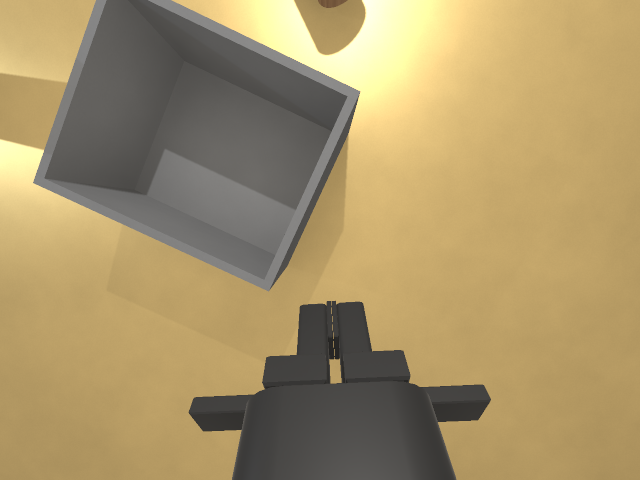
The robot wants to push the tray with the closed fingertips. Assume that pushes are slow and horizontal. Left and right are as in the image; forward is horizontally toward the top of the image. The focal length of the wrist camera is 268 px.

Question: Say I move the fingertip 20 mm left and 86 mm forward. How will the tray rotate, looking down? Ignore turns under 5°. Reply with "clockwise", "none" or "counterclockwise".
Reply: counterclockwise
